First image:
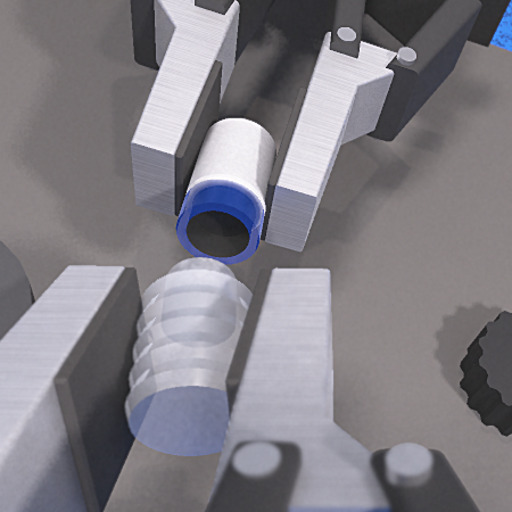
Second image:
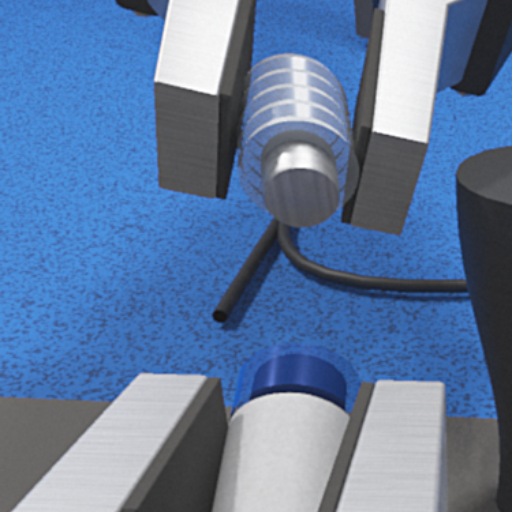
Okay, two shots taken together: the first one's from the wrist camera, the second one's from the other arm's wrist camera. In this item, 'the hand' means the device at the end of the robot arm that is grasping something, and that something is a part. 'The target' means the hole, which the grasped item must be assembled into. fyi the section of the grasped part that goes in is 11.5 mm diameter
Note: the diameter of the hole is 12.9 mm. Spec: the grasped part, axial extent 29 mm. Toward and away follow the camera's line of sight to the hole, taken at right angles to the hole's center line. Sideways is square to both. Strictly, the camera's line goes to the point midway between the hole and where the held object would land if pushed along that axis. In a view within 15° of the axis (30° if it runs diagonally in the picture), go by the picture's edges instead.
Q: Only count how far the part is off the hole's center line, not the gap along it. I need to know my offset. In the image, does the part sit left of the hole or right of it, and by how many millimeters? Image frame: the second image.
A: Left of it, 3.4 mm
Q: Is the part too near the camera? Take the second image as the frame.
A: Yes
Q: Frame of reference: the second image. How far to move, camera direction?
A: 13.1 mm away from the camera.
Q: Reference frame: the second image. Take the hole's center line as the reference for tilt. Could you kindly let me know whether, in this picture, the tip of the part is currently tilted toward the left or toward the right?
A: The tip is tilted toward the right.
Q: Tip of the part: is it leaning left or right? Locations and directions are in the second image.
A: Right.
